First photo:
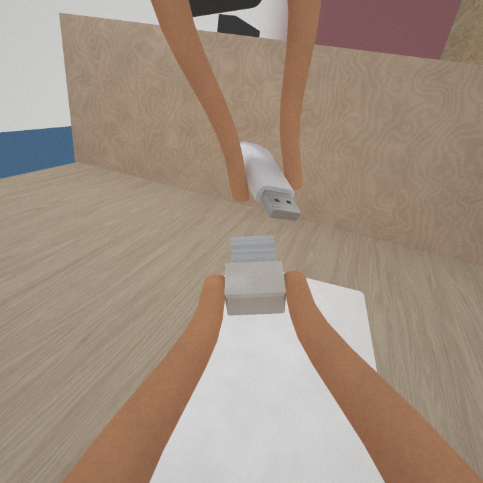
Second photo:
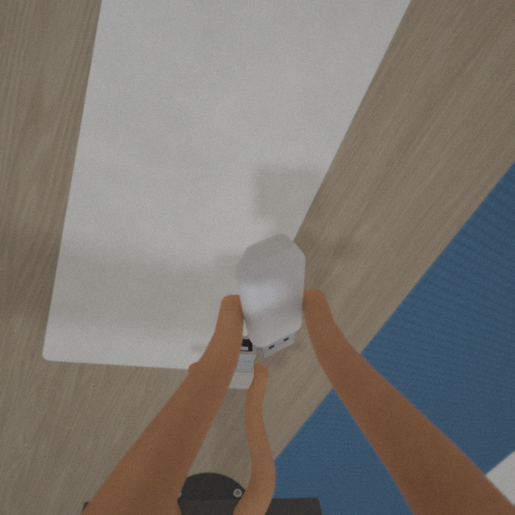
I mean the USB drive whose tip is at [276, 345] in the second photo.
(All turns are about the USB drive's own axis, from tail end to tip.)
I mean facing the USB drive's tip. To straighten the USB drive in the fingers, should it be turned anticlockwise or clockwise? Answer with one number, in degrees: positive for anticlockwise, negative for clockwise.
25

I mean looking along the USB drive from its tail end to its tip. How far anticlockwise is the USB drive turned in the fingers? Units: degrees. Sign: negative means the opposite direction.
25
